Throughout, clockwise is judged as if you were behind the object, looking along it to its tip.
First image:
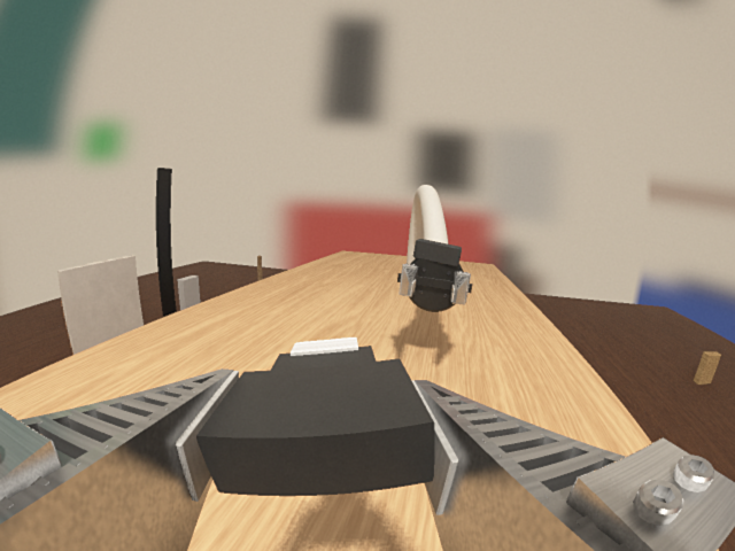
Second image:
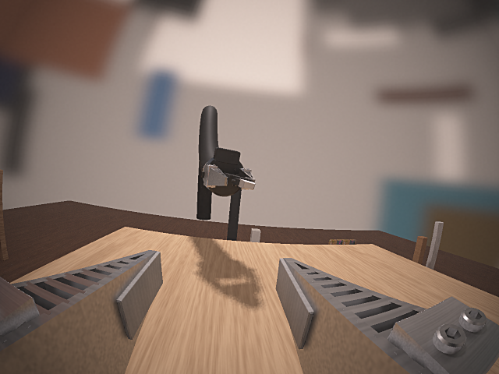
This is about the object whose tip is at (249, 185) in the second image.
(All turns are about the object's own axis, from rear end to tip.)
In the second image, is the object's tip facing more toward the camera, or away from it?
Toward

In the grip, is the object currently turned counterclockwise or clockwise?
Counterclockwise
